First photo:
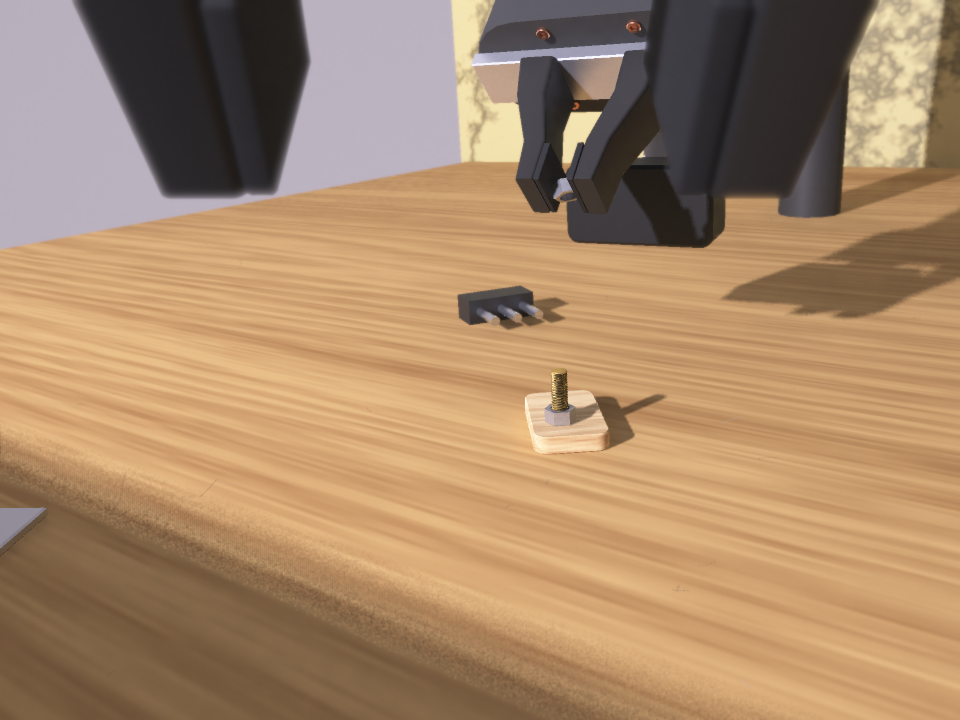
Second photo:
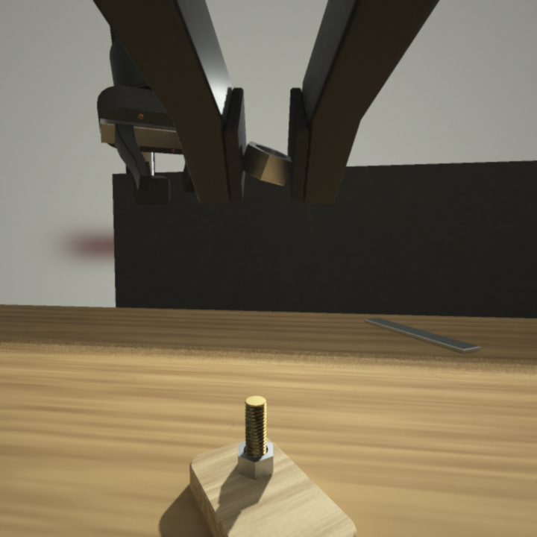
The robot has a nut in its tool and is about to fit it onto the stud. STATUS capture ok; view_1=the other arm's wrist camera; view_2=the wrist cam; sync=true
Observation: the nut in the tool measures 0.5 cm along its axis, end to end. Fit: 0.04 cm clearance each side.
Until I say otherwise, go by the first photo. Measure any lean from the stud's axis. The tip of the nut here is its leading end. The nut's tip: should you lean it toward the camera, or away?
away
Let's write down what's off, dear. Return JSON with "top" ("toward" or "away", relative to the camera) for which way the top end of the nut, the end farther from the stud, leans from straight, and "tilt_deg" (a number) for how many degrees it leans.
{"top": "away", "tilt_deg": 30}
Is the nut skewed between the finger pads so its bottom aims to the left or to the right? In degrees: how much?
Right, 21 deg
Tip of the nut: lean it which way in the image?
Left
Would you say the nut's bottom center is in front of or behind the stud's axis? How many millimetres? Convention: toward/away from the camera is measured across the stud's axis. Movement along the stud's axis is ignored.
Behind, 18.0 mm
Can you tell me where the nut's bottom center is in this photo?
(569, 196)
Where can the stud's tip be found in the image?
(558, 370)
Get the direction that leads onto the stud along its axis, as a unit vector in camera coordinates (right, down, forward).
[0.06, 0.95, 0.31]
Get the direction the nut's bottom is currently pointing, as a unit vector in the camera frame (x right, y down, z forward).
[0.18, 0.96, -0.22]
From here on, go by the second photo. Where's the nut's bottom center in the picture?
(262, 175)
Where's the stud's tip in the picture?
(255, 400)
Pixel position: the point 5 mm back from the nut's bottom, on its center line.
(271, 151)
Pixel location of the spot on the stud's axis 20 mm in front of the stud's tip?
(255, 329)
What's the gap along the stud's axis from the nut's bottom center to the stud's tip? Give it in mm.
57.8 mm
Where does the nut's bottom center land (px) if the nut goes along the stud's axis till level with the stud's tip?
(262, 440)
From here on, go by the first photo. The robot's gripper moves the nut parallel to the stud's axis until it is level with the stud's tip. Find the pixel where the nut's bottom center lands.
(573, 354)
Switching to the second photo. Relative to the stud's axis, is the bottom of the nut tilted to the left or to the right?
Left
